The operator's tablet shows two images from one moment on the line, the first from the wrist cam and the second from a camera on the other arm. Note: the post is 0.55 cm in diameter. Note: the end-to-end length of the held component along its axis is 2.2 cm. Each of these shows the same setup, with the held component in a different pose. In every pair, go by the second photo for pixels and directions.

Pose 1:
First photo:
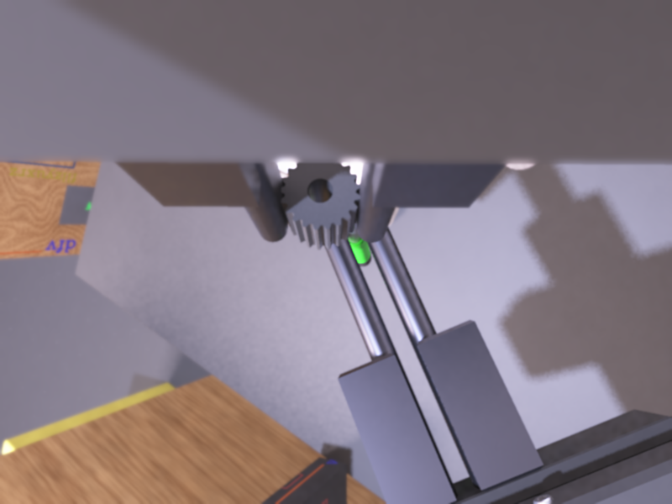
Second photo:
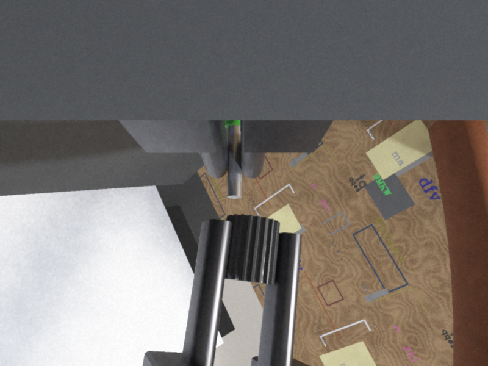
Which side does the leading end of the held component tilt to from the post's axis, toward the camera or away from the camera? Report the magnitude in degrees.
0°

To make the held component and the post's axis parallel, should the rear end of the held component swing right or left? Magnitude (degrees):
Right, 7°

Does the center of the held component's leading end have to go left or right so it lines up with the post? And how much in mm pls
Left, 7.1 mm

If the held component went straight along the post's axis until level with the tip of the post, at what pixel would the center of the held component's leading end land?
[252, 197]

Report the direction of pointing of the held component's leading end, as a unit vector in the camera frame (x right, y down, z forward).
[0.12, -0.96, 0.27]

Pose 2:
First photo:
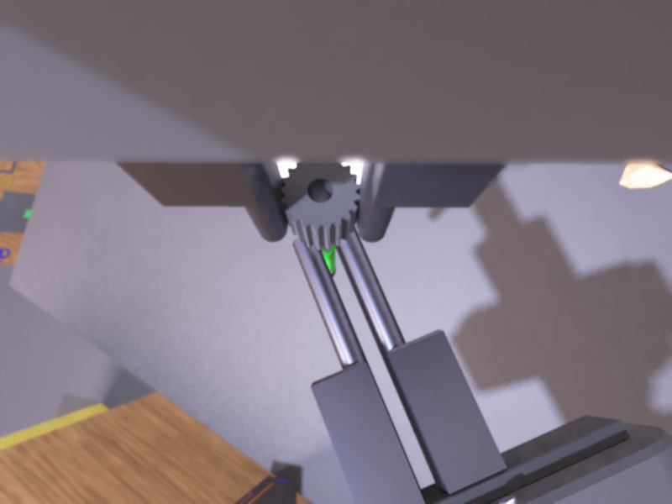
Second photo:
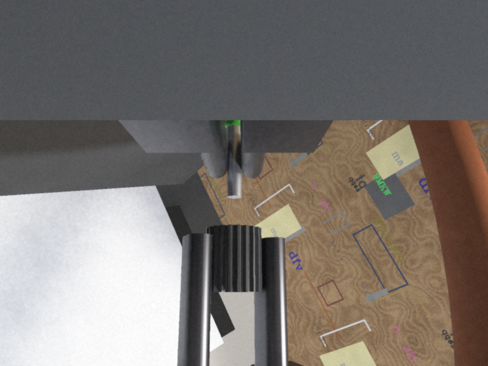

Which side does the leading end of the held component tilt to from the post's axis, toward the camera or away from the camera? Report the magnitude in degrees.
0°

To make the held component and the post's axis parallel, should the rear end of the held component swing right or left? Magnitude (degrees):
0°

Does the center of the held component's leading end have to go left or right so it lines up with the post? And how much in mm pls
0.0 mm

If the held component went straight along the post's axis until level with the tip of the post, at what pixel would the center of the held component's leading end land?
[234, 197]

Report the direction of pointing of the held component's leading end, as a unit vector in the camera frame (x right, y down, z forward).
[0.00, -0.97, 0.26]
